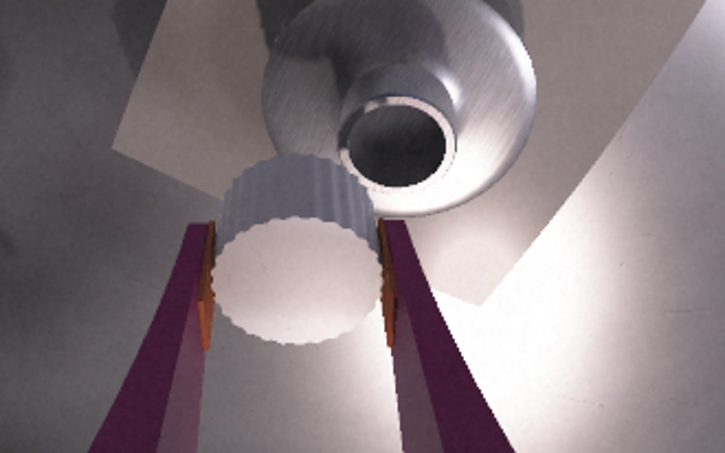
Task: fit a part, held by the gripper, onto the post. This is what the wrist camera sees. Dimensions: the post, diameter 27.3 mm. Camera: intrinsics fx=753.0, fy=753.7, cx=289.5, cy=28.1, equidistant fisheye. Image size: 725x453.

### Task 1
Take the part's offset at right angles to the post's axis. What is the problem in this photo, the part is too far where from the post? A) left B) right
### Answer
A
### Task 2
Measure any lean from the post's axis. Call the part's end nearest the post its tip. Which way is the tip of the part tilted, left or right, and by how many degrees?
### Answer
Left, 8 degrees
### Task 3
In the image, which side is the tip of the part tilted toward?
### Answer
Left
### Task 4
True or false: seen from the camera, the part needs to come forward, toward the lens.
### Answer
True
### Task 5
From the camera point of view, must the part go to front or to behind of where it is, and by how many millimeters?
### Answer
To front, 9.6 mm
